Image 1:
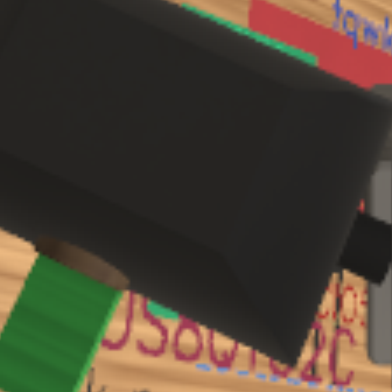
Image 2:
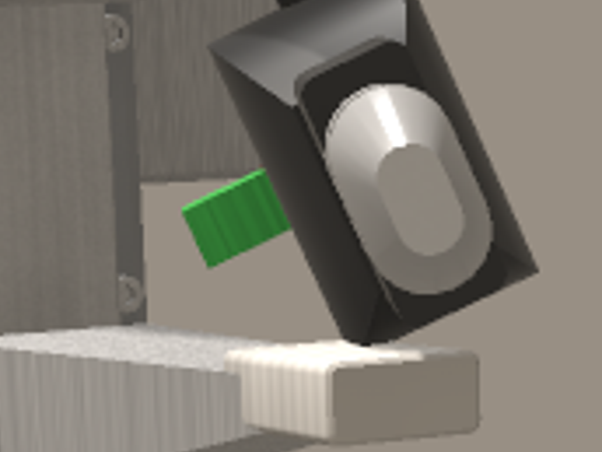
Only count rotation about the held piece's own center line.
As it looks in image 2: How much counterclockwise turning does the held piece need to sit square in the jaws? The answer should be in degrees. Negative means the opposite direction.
-23
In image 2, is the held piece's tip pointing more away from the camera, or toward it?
Toward
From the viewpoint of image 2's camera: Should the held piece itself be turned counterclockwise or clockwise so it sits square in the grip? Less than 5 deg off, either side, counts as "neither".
Clockwise
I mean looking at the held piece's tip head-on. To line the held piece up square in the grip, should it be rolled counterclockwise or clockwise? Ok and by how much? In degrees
Clockwise, 23 deg
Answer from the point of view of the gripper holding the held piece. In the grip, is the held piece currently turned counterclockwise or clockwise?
Clockwise
